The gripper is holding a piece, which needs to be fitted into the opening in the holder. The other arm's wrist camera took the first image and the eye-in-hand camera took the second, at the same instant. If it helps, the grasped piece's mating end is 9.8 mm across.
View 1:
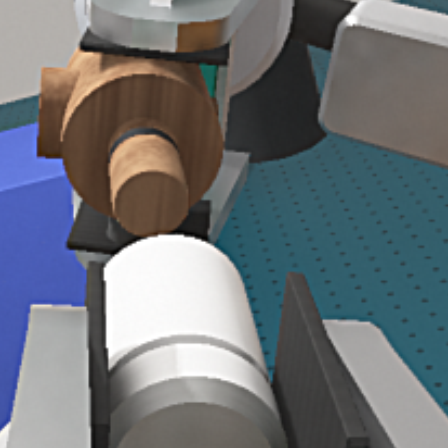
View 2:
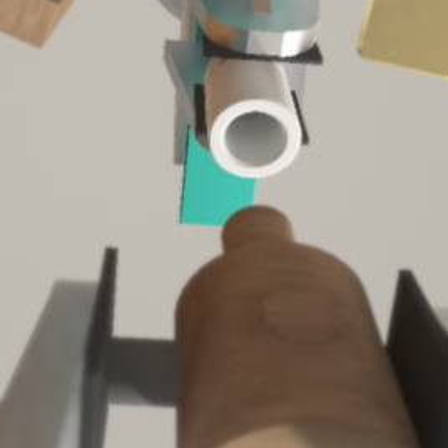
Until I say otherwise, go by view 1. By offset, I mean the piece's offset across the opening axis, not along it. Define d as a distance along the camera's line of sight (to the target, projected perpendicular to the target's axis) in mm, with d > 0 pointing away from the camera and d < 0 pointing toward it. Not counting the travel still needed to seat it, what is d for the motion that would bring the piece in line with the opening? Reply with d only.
-2

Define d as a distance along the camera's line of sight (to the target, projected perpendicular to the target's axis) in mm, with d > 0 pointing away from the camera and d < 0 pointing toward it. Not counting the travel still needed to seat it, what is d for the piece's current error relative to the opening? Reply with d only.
2

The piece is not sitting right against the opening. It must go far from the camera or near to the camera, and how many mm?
Near to the camera, by 2 mm.
